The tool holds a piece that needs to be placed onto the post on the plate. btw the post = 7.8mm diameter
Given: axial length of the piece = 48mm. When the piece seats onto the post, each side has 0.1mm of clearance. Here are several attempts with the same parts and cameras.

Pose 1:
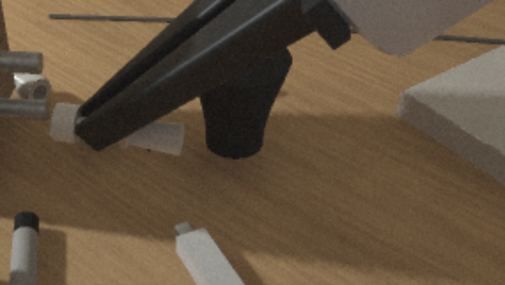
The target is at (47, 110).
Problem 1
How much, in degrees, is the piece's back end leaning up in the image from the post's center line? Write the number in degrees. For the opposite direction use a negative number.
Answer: -5

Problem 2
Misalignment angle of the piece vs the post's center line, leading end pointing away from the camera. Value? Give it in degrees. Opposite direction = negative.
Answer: 4
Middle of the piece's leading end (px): (56, 121)
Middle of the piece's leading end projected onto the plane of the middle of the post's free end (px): (47, 120)
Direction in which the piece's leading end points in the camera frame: [-0.97, -0.15, 0.17]

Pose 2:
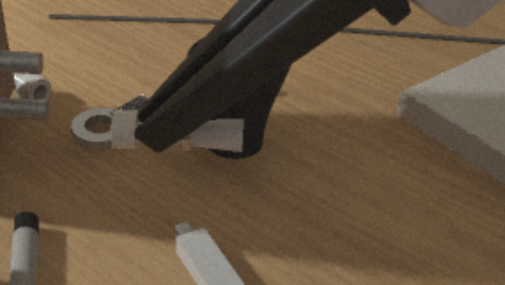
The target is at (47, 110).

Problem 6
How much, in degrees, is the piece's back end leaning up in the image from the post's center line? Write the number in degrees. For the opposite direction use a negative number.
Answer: 0

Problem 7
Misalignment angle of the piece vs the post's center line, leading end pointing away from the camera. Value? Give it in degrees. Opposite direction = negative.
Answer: 0
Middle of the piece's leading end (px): (113, 128)
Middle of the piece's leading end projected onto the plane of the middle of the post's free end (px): (47, 125)
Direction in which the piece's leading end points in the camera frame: [-0.99, -0.06, 0.11]

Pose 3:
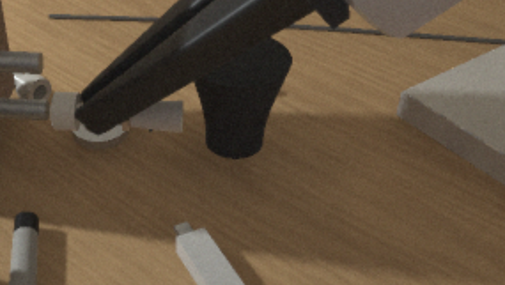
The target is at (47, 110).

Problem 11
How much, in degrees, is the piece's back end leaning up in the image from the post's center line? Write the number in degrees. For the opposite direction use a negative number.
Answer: 0

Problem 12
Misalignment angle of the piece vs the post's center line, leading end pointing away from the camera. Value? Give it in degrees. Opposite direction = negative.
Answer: 0
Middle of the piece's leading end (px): (54, 110)
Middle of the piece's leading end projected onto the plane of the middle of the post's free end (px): (47, 110)
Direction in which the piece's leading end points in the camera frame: [-0.99, -0.06, 0.10]

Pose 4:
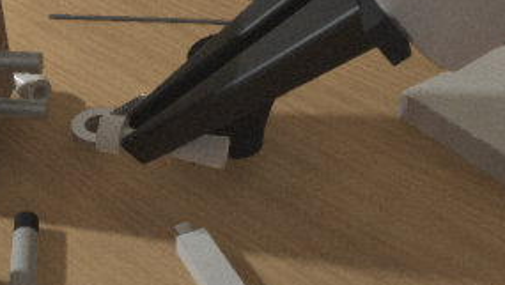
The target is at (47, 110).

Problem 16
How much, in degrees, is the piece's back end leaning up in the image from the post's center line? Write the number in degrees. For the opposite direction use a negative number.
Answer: -6

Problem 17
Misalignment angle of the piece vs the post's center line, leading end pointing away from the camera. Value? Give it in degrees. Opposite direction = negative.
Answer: 8
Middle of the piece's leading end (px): (102, 132)
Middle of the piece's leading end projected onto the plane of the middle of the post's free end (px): (50, 129)
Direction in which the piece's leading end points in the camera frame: [-0.96, -0.17, 0.23]

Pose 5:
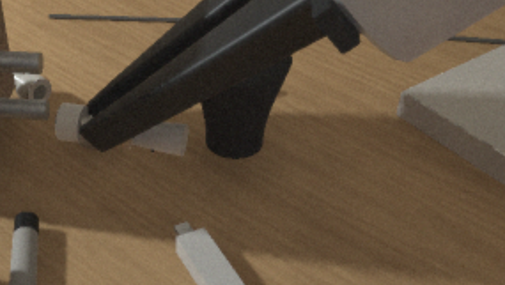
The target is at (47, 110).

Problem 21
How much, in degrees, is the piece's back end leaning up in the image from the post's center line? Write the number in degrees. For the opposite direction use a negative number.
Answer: -6

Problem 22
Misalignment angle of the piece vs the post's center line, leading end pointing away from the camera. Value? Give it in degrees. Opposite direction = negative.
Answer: 7
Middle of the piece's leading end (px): (61, 121)
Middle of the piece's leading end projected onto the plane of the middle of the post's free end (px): (48, 120)
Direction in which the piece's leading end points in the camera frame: [-0.96, -0.16, 0.22]

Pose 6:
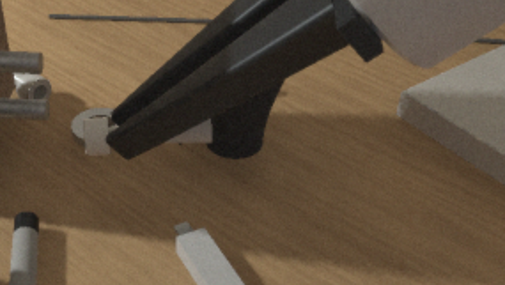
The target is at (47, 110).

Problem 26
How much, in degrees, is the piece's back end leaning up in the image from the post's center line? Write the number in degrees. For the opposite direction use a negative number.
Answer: 8

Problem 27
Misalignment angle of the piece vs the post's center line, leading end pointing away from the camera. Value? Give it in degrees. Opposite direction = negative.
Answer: -7
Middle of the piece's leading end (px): (85, 137)
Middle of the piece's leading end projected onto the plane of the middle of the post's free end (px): (50, 135)
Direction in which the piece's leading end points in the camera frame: [-1.00, 0.09, -0.01]

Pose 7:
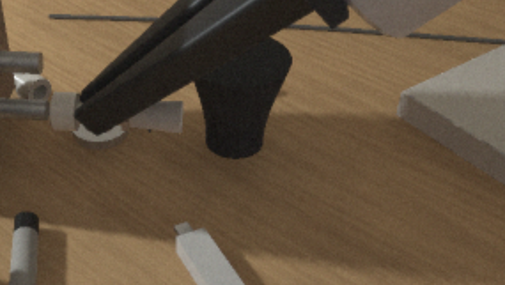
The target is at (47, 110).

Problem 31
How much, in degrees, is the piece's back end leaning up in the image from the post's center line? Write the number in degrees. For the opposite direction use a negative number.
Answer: 0

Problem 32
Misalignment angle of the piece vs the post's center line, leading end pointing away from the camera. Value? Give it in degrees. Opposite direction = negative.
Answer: 0
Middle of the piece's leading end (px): (54, 110)
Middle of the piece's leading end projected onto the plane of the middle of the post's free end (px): (47, 110)
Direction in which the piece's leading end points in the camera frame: [-0.99, -0.06, 0.11]

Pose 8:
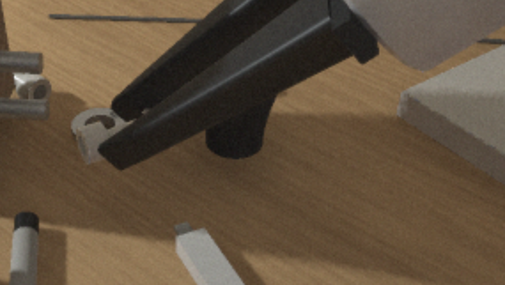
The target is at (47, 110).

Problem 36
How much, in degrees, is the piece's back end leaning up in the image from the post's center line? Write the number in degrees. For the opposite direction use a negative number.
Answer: 19

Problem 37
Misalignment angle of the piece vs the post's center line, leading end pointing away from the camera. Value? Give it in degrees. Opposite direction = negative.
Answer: -26
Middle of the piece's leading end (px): (82, 146)
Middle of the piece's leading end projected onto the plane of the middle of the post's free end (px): (45, 144)
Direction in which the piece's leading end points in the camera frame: [-0.91, 0.29, -0.30]
